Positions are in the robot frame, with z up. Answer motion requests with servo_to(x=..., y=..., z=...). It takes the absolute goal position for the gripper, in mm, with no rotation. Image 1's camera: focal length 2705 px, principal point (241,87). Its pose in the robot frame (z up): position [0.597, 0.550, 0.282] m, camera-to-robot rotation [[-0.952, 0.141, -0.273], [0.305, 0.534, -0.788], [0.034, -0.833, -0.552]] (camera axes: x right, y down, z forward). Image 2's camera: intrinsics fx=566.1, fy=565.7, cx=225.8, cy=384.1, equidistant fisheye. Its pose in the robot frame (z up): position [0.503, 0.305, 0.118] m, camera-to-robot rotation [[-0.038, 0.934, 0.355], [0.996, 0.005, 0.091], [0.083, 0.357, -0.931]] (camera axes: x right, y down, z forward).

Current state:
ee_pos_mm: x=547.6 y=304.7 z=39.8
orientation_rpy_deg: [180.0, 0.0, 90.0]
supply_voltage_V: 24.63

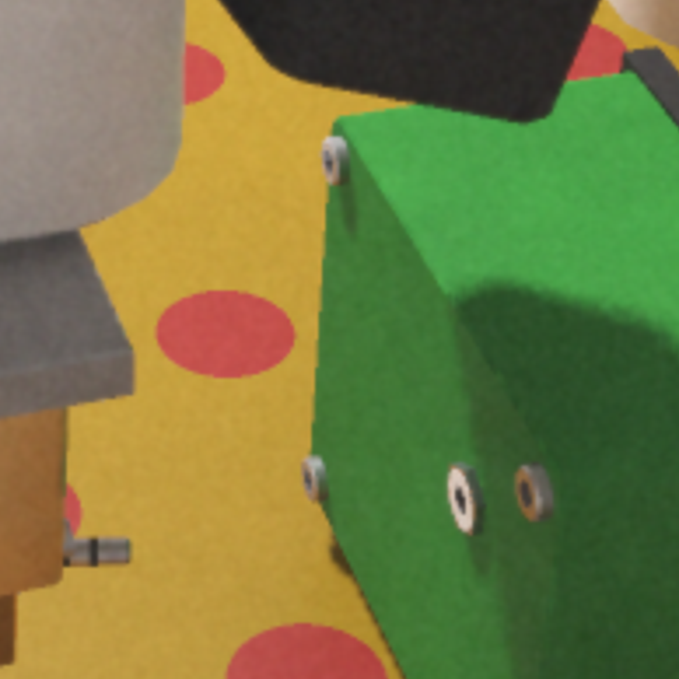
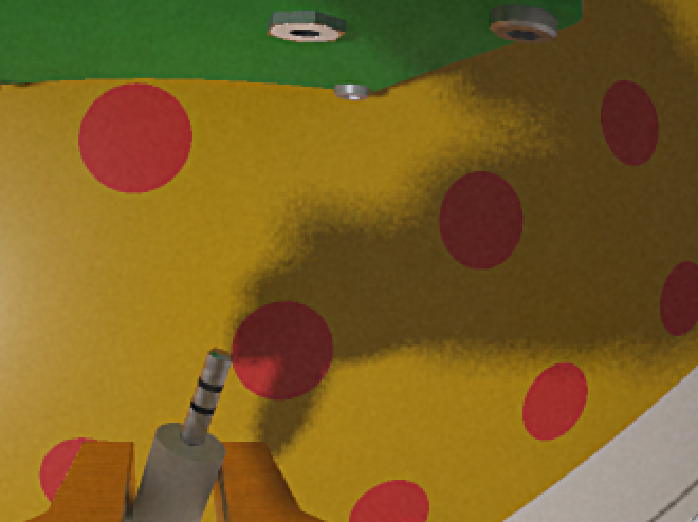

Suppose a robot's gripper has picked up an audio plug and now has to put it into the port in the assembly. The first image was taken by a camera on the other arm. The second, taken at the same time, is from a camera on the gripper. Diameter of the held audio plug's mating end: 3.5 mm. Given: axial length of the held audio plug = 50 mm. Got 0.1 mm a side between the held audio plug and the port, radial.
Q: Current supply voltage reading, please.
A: 24.63 V

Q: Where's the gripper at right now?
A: x=547.6 y=304.7 z=39.8
